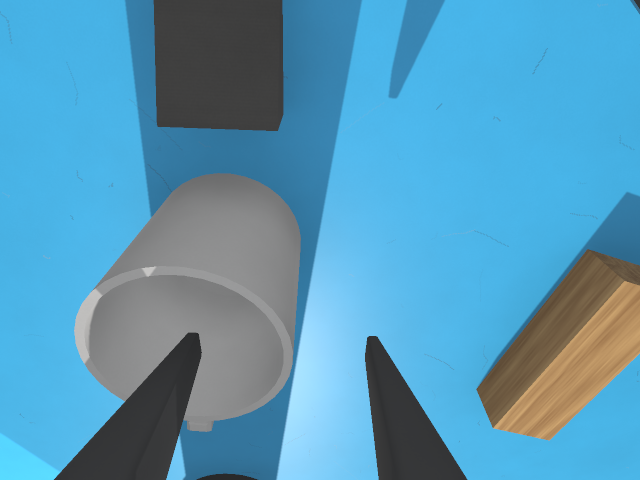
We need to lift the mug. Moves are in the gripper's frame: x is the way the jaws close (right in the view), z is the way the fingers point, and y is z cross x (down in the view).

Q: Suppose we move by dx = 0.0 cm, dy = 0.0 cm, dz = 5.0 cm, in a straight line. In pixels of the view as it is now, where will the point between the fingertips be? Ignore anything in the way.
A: (290, 274)

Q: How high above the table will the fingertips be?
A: 2.6 cm

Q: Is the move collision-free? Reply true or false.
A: true
